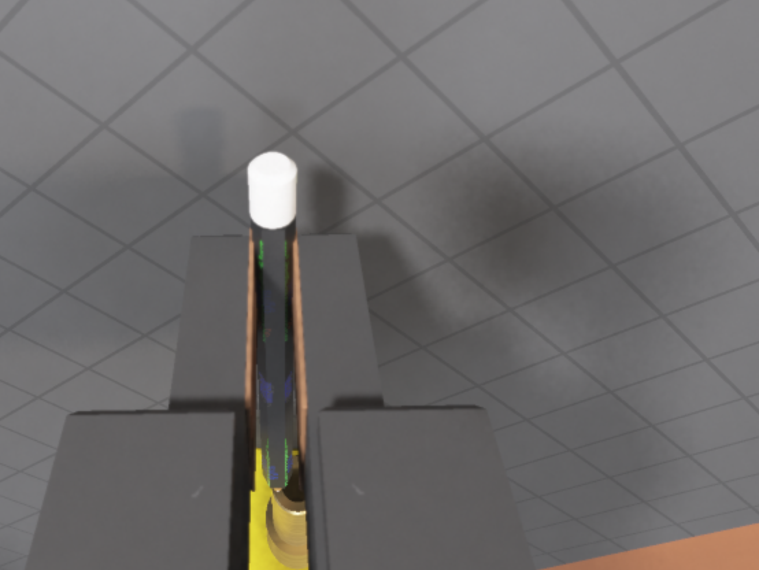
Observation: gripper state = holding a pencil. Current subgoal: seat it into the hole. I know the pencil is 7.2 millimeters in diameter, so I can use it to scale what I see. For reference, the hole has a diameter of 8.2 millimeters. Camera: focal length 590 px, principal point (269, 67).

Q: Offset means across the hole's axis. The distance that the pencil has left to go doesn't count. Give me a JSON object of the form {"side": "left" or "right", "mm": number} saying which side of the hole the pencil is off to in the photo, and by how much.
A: {"side": "left", "mm": 4.9}

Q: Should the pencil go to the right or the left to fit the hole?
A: It should go to the right.

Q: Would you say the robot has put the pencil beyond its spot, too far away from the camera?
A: No

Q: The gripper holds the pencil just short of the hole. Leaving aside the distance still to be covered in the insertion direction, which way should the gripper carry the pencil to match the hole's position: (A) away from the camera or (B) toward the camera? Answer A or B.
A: A

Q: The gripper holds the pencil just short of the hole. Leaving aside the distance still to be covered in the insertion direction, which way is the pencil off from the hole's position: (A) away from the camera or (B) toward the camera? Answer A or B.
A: B

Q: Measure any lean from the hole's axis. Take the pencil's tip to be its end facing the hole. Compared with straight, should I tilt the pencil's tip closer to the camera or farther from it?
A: Farther from the camera.

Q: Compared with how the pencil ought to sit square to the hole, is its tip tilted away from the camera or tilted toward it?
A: Toward it

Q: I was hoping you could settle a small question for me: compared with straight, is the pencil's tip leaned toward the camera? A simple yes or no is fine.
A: Yes
